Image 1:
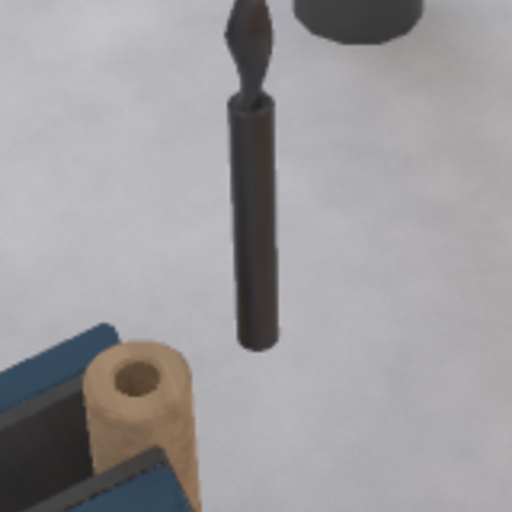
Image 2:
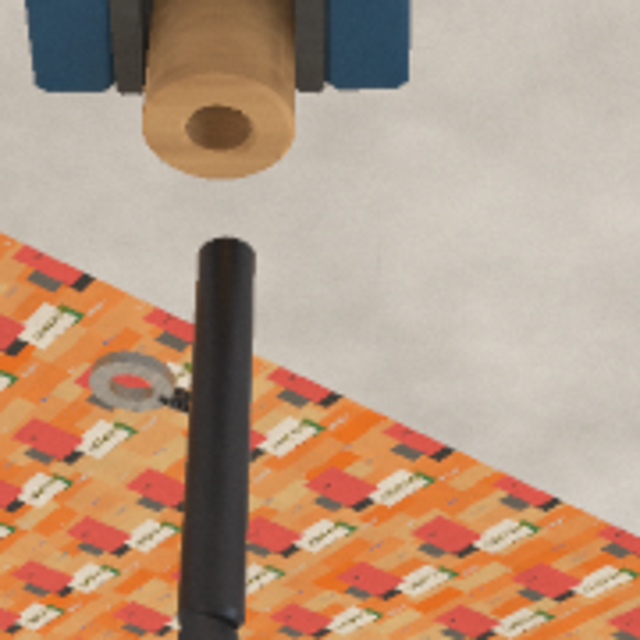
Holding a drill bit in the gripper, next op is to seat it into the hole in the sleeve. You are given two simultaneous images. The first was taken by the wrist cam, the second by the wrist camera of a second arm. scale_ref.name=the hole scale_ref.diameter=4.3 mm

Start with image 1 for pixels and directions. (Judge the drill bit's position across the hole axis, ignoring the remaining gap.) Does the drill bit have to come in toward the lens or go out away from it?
in
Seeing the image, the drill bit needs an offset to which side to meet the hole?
The left
